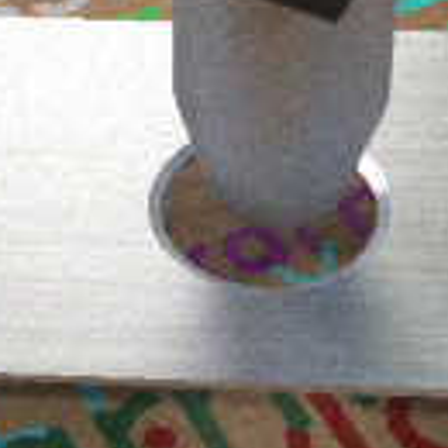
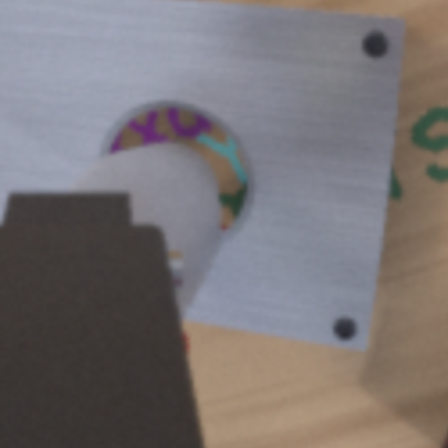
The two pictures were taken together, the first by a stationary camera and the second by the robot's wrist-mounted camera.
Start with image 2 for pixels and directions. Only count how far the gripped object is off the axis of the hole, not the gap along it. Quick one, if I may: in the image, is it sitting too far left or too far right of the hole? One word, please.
right

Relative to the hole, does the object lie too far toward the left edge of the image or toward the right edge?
It lies too far toward the right edge.

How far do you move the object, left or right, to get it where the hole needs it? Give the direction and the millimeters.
1.0 mm left
